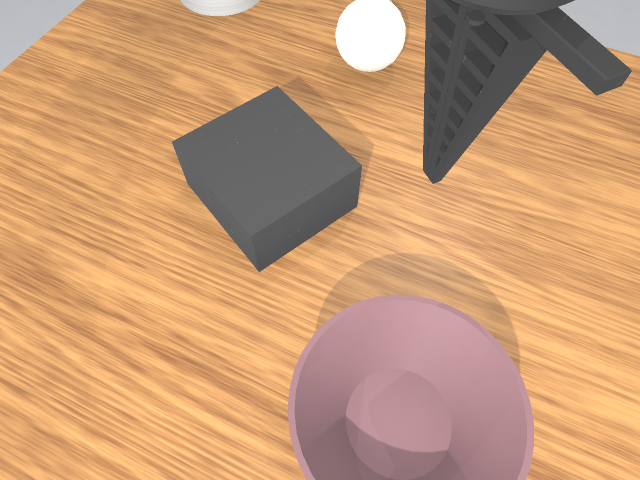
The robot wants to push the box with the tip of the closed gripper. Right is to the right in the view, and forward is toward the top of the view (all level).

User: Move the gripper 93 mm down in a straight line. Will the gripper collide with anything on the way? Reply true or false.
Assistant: false
